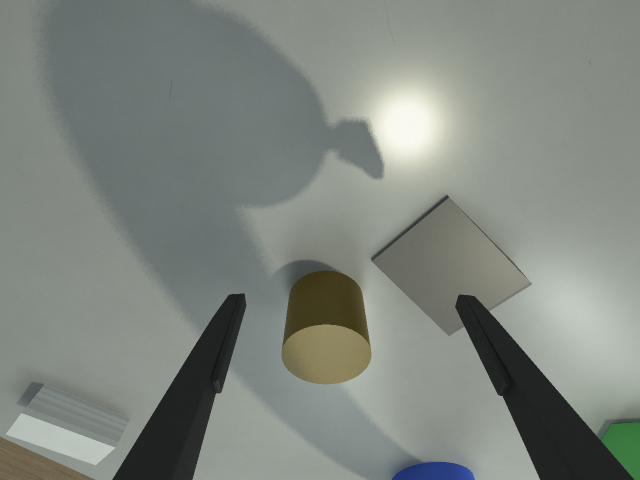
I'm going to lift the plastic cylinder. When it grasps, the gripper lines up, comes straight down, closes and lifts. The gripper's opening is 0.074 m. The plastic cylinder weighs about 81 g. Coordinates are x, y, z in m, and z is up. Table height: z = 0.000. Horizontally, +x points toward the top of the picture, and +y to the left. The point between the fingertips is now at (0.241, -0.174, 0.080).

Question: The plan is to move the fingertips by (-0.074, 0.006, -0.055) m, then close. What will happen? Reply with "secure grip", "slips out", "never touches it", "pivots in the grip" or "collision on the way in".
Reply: secure grip

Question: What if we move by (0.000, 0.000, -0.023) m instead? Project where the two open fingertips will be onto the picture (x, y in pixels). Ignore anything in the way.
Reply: (257, 260) and (436, 261)

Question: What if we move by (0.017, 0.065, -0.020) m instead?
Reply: (81, 228) and (275, 229)

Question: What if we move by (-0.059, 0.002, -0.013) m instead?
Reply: (261, 373) and (415, 374)

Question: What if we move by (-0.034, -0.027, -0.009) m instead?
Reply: (321, 345) and (494, 346)

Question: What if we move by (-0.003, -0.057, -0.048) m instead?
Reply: (386, 237) and (541, 238)

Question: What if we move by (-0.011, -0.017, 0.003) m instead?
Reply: (295, 328) and (501, 329)

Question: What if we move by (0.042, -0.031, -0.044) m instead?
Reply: (334, 146) and (520, 146)
